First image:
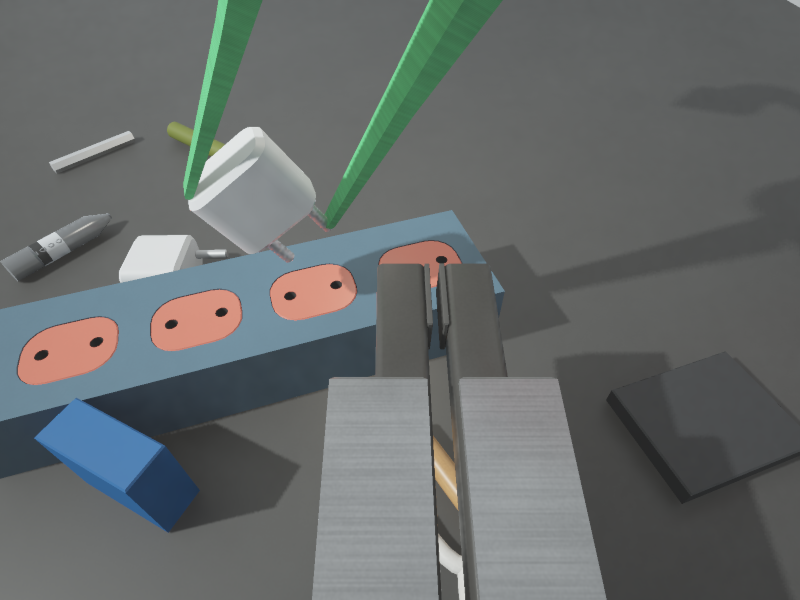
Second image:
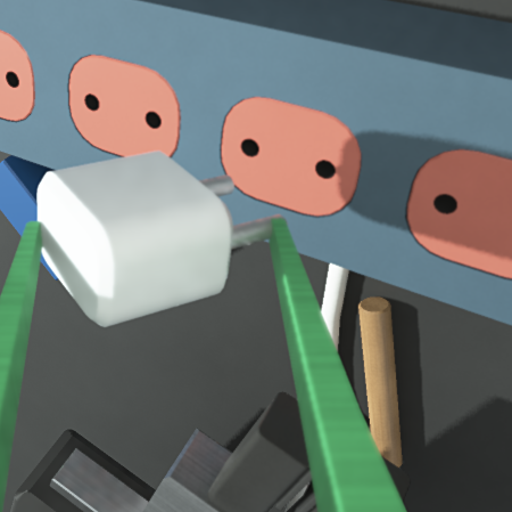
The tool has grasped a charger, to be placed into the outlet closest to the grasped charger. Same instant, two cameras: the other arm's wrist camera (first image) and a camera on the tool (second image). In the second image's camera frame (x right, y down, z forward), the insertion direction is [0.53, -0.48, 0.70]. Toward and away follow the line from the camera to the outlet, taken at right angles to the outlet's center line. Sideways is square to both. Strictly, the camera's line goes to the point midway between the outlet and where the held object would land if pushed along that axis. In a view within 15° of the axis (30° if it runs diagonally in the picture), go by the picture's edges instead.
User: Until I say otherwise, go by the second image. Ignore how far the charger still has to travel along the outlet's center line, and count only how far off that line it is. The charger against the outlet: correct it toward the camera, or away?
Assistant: away
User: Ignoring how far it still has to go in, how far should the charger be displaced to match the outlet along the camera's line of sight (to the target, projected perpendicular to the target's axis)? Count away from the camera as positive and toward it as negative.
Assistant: +2.0 mm
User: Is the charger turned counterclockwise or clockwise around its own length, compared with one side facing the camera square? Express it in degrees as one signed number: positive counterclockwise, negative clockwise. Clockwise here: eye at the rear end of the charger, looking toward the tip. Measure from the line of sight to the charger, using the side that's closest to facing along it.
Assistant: -35
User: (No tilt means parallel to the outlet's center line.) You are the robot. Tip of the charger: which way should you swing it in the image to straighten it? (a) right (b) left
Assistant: b
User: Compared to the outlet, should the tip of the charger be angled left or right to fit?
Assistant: Left.
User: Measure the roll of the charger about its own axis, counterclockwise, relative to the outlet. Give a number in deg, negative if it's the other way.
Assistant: 2
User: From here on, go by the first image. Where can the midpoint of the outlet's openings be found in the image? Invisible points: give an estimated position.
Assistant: (313, 290)
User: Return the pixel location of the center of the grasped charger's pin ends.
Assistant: (310, 243)
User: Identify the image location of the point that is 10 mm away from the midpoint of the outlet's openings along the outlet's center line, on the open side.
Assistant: (309, 272)
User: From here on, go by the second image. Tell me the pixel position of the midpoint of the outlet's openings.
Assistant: (286, 158)
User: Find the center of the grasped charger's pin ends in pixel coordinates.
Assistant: (255, 203)
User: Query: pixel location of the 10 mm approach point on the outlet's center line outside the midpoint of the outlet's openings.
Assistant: (270, 176)
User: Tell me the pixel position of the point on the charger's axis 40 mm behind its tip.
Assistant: (84, 244)
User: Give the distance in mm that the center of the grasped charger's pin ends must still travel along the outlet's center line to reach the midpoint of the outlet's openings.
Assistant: 23.7 mm
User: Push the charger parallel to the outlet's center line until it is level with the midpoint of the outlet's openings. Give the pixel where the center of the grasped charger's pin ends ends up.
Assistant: (296, 156)
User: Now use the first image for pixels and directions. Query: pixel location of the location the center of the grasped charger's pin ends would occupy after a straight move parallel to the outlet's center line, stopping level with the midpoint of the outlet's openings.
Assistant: (318, 287)
